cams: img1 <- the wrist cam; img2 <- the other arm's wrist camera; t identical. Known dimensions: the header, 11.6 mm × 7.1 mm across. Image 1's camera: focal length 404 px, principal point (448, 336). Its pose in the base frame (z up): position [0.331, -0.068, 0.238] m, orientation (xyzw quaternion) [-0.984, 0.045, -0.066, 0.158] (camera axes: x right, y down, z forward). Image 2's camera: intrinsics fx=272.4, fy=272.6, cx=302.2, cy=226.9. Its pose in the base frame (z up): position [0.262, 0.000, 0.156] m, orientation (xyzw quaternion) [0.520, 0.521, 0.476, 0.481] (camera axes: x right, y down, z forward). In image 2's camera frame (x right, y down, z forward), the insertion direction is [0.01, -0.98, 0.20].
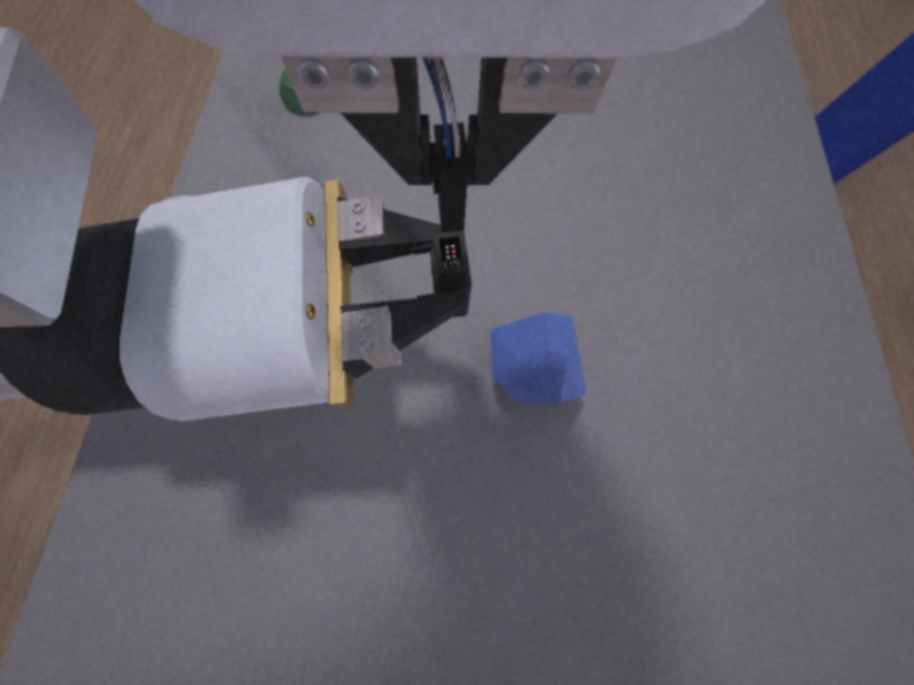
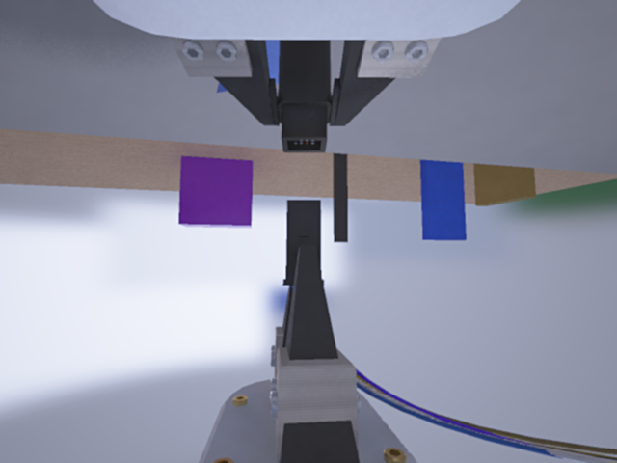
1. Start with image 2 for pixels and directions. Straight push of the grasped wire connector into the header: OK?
Yes. It's lined up and straight, so push it straight in.
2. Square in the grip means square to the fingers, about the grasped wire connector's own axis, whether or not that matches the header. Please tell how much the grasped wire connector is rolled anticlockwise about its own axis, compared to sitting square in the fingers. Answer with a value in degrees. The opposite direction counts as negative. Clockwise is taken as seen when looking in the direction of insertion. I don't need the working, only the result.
6
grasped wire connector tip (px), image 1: (450, 216)
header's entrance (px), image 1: (451, 252)
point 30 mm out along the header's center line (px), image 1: (452, 195)
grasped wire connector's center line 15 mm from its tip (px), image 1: (451, 181)
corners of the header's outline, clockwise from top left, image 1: (438, 238), (459, 236), (463, 266), (442, 268)
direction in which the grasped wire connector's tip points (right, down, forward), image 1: [0.00, 0.31, 0.95]
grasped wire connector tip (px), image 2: (303, 202)
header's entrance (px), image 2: (304, 145)
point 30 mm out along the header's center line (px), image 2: (303, 230)
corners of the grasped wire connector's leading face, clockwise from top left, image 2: (286, 199), (321, 199), (319, 205), (287, 204)
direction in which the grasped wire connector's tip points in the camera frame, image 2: [0.01, -0.98, 0.20]
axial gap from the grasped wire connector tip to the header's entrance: 20.5 mm
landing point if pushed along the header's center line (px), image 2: (304, 145)
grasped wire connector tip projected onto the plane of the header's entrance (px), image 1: (450, 252)
